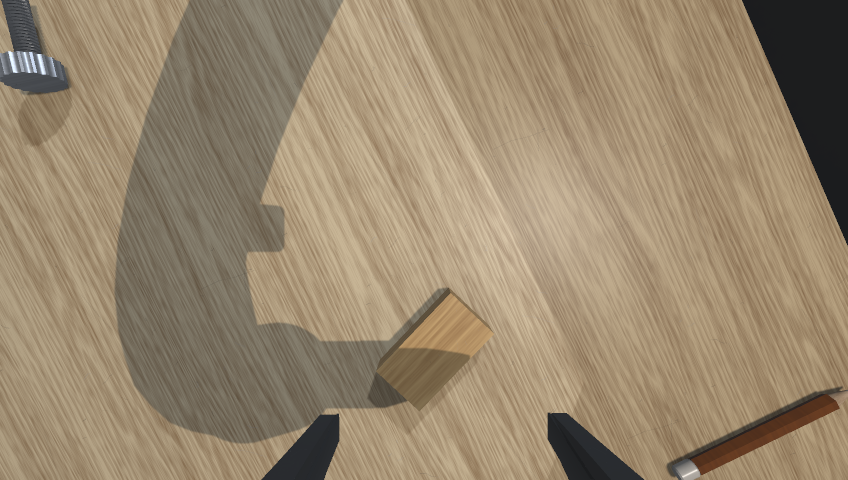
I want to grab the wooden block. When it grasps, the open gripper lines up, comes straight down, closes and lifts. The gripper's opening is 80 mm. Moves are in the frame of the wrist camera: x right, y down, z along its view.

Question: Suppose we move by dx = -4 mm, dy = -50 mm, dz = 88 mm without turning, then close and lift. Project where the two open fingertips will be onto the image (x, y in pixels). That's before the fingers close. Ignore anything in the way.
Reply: (364, 275) and (493, 274)

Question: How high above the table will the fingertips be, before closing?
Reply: 9 mm

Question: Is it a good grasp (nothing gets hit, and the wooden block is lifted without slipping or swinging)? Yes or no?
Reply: No

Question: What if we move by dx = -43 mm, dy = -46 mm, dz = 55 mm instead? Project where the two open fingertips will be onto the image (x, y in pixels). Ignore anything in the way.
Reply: (281, 287) and (431, 286)

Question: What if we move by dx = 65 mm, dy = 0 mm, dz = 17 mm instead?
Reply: (498, 406) and (684, 406)
